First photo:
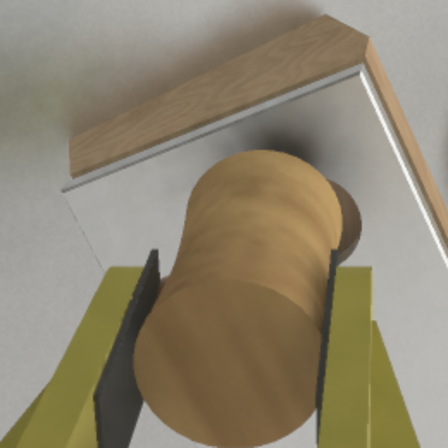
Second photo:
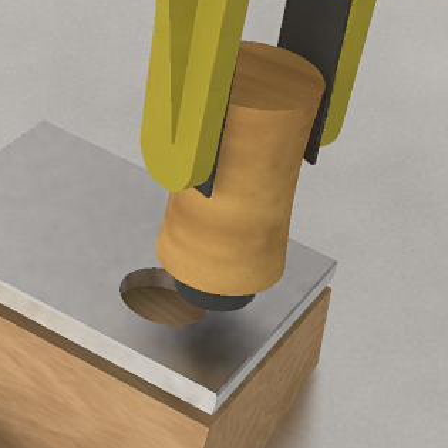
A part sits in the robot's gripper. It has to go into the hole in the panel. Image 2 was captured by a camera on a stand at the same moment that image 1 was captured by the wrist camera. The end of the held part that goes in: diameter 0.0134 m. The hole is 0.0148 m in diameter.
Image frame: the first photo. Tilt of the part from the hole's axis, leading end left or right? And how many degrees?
Left, 3.0 degrees
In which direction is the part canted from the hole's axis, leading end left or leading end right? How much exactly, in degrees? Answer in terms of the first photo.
Left, 3.0 degrees
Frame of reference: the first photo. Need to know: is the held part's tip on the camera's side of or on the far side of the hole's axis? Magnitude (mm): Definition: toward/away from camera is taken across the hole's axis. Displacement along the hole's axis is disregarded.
Camera's side, 3.5 mm
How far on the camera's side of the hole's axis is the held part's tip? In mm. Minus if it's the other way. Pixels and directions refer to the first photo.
3.5
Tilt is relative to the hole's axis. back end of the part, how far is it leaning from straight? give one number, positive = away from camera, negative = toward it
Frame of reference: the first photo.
+1.8°
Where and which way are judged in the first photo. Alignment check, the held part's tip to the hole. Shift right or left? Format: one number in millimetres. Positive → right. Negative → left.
6.3
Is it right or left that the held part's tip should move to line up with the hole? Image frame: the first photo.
Right
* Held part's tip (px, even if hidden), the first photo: x=268, y=201
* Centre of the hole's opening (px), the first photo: x=309, y=224
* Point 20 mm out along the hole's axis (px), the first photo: x=291, y=292
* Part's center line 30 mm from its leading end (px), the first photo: x=241, y=320
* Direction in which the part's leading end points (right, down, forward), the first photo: [0.00, -0.30, 0.95]
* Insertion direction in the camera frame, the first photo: [0.04, -0.26, 0.97]
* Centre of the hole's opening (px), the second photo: x=164, y=296
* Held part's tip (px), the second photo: x=214, y=287
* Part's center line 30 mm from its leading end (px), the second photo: x=245, y=126
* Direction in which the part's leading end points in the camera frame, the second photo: [-0.12, 0.84, 0.52]
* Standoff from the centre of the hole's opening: 4.1 mm
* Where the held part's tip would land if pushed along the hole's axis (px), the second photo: x=208, y=307
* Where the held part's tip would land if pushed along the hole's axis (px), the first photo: x=273, y=189
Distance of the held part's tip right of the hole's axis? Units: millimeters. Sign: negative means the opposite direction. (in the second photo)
7.2
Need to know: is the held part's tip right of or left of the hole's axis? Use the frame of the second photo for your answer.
Right
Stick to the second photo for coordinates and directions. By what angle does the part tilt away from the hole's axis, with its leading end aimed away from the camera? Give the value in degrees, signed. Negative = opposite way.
0.0
